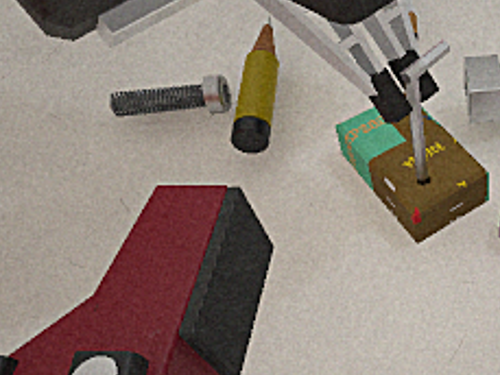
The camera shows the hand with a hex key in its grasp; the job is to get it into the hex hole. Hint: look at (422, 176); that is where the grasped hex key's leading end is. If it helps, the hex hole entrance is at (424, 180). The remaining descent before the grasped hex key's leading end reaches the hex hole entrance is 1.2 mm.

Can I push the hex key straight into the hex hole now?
No. Roll the hex key 16° clockwise, as seen from its back end. Shift the hex key 0.6 mm right and 1.1 mm to the near side. Then slide it straight in.
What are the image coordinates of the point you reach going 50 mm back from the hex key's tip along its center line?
(411, 83)
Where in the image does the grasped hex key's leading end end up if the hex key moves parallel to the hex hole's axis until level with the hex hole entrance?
(422, 178)
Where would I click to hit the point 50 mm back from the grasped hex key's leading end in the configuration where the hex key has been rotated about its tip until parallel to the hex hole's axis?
(411, 83)
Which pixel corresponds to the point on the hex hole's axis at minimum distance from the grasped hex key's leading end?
(423, 178)
